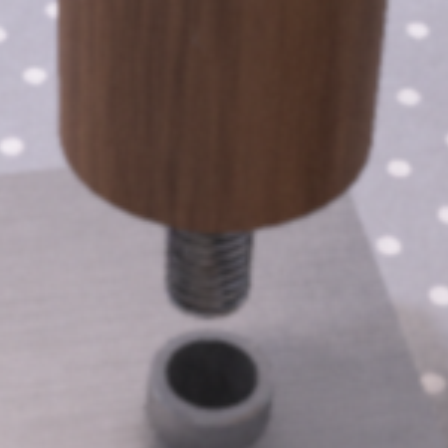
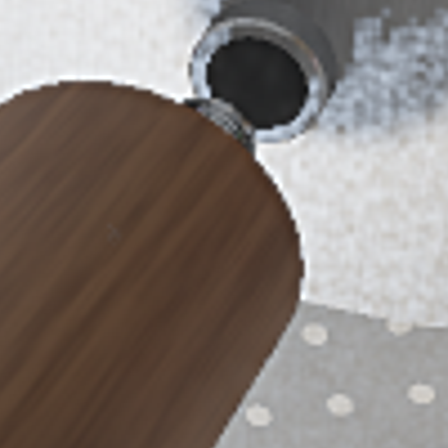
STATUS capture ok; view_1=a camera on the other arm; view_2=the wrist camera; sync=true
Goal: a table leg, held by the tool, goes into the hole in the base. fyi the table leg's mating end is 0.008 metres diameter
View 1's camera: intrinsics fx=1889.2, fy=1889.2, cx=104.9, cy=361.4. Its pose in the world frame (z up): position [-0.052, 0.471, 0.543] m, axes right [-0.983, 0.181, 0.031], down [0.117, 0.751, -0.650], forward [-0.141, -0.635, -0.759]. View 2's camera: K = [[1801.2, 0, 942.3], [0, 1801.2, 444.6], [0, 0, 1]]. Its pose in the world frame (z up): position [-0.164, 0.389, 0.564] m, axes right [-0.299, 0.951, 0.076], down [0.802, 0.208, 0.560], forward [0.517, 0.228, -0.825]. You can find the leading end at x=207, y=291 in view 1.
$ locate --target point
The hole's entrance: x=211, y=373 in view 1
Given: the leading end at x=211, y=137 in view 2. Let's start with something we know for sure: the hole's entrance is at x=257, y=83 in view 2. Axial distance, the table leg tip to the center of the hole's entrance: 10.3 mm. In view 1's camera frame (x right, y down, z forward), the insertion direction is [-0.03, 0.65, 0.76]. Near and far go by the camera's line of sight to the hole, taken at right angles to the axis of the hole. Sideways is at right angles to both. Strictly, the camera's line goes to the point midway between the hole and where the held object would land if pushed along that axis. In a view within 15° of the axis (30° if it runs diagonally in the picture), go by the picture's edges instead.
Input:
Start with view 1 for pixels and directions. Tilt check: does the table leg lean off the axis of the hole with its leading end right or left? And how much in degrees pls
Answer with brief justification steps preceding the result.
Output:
Leading end at x=207, y=291
20 mm back along its center line: x=215, y=117
If it were straight, that would be at x=224, y=127
The difference has a component of 9.9 px left
At about 12.03 px/mm, that's 9.9 / 12.03 = 0.8 mm
Its tail end leans asin(0.8 / 20) = 2° that way, so its leading end points right
So: right, 2°

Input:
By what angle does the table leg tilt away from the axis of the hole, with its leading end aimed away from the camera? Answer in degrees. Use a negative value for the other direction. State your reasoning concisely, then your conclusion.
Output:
Leading end at x=207, y=291
20 mm back along its center line: x=215, y=117
If it were straight, that would be at x=224, y=127
The difference has a component of 9.6 px farther from the camera
At about 8.11 px/mm, that's 9.6 / 8.11 = 1.2 mm
Its tail end leans asin(1.2 / 20) = 3° that way, so its leading end points closer to the camera
So: -3

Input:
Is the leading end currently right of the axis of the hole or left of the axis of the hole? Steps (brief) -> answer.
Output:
Leading end at x=207, y=291, hole at x=211, y=373
Gap along the axis ≈ 10.3 mm
Pushed straight in, it lands at x=199, y=364
Its miss has a component of 13.5 px left
Scale that way ≈ 10.55 px/mm
Offset = 13.5 / 10.55 = 1.3 mm
So: left
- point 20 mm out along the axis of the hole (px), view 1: x=228, y=225
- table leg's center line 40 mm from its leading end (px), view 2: x=14, y=386
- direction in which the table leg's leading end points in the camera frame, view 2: [0.00, -0.56, 0.83]
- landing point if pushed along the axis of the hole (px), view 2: x=240, y=89
